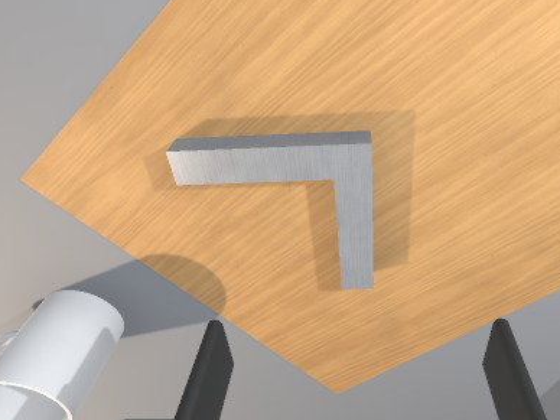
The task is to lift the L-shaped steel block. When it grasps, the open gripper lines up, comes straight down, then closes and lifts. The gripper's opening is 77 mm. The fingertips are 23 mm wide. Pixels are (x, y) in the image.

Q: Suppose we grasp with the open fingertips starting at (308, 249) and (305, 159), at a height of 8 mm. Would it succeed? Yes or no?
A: No
